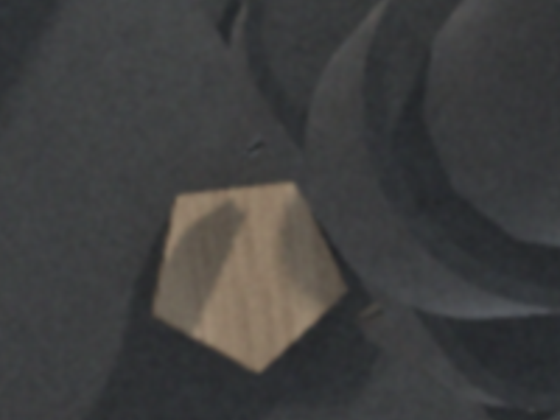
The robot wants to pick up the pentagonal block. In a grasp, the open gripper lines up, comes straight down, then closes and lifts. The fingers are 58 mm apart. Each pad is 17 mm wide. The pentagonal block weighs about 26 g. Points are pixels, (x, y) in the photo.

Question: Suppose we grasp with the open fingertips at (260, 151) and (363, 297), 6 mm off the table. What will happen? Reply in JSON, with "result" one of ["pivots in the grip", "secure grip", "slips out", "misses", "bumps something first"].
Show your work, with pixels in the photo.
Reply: Way in: clear.
The fingers overlap it by 12 mm from their tips.
Width at the pads: 42 mm
Once gripped, the pads press on it about 20° from head-on.
Weight: about 26 g
Center of mass: (243, 272), 24 mm horizontally from the middle of where it's gripped
The pads can hold that.
Answer: {"result": "secure grip"}
